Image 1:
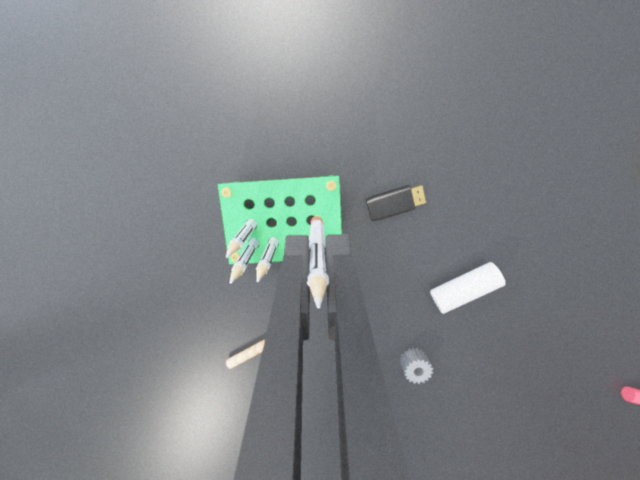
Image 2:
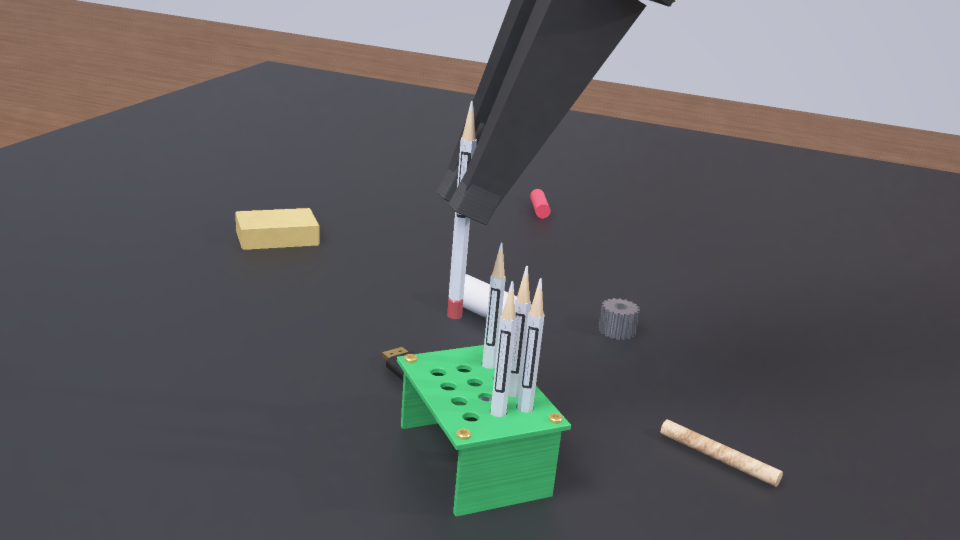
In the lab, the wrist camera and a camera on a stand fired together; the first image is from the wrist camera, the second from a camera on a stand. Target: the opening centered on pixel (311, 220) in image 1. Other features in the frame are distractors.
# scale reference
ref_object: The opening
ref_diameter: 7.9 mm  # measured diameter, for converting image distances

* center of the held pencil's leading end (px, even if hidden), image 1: (317, 221)
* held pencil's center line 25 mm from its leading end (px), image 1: (317, 232)
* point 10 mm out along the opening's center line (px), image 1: (311, 224)
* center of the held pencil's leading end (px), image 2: (454, 317)
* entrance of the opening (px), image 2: (464, 368)
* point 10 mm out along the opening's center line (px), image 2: (465, 350)
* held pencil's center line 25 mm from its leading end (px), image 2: (458, 271)
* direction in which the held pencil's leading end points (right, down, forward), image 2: [-0.08, 0.91, 0.40]
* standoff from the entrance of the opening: 27.5 mm
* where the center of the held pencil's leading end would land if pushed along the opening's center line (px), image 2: (450, 365)
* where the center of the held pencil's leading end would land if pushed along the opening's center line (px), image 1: (317, 212)

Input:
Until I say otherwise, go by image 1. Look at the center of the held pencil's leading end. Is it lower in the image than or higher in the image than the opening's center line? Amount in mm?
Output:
6.1 mm higher

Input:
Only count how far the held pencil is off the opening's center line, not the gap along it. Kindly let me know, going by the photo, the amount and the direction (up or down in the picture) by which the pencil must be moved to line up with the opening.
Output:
Down, 6.1 mm

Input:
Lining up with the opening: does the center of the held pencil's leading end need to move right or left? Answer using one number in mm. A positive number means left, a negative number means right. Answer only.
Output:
+3.7

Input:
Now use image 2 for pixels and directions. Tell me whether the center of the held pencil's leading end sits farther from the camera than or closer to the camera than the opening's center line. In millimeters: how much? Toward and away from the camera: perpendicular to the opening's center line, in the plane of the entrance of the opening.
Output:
1.3 mm farther
